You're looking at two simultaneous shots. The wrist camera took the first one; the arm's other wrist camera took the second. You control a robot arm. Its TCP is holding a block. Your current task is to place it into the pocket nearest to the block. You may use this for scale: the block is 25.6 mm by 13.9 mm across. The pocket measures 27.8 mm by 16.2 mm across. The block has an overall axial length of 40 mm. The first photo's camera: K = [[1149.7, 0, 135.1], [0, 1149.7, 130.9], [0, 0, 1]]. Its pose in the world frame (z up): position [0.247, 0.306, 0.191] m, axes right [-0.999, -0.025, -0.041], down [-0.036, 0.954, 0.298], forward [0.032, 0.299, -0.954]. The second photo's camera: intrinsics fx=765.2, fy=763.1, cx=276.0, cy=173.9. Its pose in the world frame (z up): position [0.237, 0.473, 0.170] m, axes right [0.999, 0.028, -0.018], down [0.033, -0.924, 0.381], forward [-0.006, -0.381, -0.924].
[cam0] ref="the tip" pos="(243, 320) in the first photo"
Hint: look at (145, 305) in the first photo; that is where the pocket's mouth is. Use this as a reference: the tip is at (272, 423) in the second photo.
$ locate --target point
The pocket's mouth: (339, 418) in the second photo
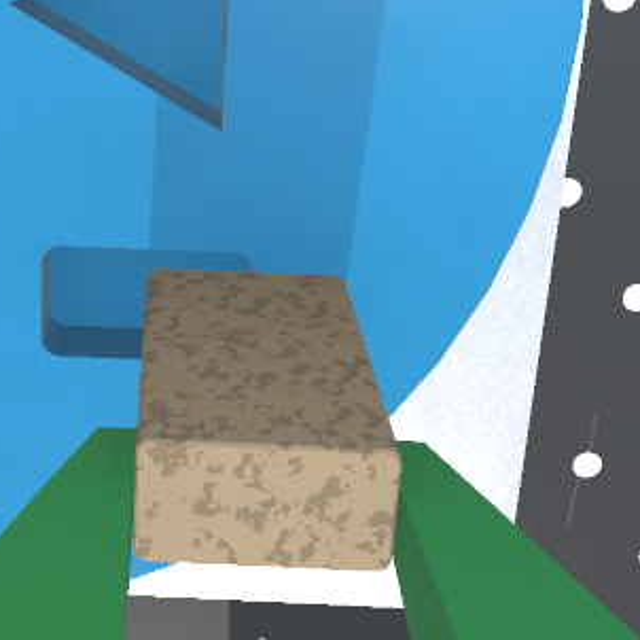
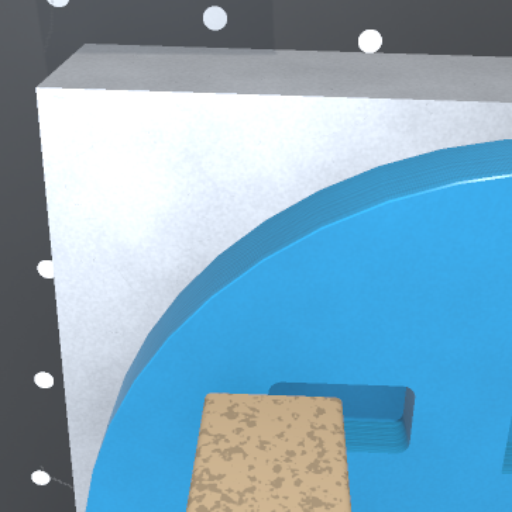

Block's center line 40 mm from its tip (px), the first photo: (265, 508)
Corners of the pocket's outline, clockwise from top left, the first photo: (41, 245), (253, 253), (247, 364), (41, 355)
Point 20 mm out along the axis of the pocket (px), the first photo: (139, 381)
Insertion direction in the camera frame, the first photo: [0.04, -0.30, 0.95]
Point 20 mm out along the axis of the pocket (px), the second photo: (346, 498)
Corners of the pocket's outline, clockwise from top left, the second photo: (268, 381), (416, 386), (408, 453), (266, 449)
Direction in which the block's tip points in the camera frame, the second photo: [0.02, -0.38, 0.93]
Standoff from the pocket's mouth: 2.5 mm
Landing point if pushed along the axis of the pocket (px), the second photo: (272, 414)
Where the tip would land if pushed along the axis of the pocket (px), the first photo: (242, 311)
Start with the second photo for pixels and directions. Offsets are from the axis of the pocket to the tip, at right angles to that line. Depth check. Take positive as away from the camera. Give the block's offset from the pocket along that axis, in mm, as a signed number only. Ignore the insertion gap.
-1.1
